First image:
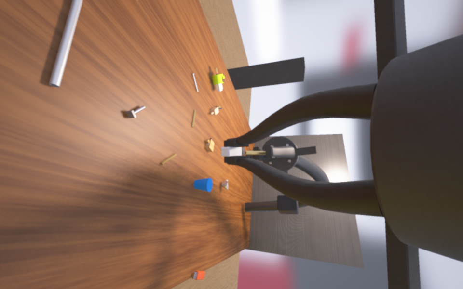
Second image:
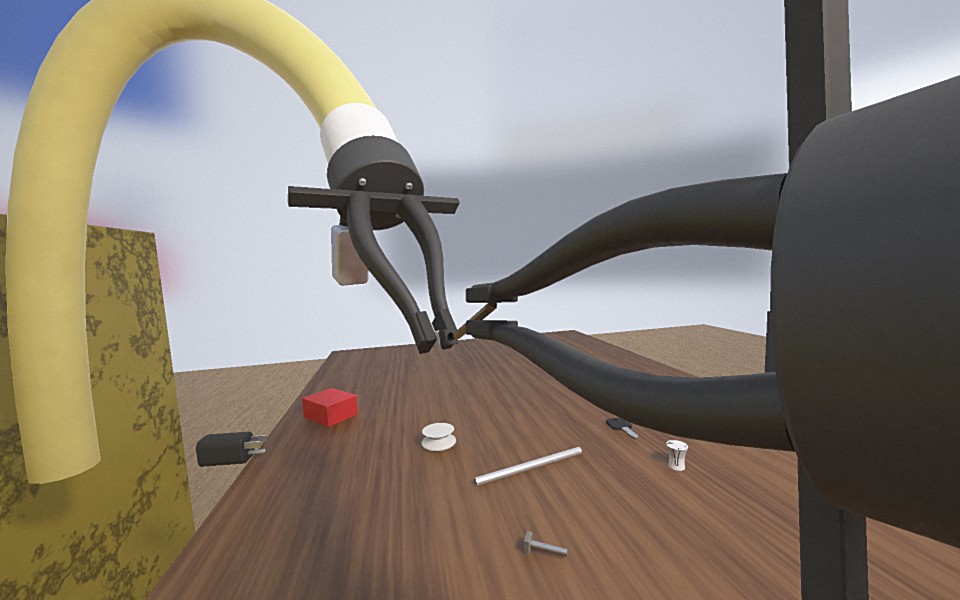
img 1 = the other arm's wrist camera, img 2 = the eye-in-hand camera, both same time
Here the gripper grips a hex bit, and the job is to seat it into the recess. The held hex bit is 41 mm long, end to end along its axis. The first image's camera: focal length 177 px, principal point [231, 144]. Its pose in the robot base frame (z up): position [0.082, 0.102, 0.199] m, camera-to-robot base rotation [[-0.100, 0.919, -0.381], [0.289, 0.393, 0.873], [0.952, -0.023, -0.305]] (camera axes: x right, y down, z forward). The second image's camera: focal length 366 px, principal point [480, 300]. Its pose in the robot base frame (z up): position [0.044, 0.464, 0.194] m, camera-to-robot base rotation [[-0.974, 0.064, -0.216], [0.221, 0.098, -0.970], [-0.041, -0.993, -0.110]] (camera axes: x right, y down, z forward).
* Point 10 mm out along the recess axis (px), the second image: [460, 335]
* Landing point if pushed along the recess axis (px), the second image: [448, 337]
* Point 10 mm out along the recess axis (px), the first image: [245, 151]
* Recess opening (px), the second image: [451, 336]
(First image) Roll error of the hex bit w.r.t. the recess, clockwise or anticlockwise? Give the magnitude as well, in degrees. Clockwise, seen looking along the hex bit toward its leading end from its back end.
Hard to tell from this view: probably between 39° clockwise and 6° clockwise. A closer look or another angle would help.
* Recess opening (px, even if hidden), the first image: [241, 151]
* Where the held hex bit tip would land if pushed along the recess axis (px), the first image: [241, 152]
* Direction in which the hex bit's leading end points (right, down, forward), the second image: [-0.45, 0.42, 0.79]
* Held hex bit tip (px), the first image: [245, 152]
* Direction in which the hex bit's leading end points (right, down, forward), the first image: [-0.73, -0.04, -0.68]
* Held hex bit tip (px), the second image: [456, 336]
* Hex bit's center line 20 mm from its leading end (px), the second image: [473, 321]
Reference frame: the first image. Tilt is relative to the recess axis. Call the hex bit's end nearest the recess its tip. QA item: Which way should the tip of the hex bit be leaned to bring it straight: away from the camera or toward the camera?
The tip should be leaned 17° toward the camera.
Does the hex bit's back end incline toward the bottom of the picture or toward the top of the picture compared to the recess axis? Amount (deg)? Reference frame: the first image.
2° down
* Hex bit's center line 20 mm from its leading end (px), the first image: [256, 152]
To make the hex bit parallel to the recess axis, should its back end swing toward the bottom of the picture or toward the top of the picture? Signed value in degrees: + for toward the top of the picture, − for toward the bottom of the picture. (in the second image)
-16
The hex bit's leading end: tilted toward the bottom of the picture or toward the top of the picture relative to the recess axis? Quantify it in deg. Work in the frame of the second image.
16° down
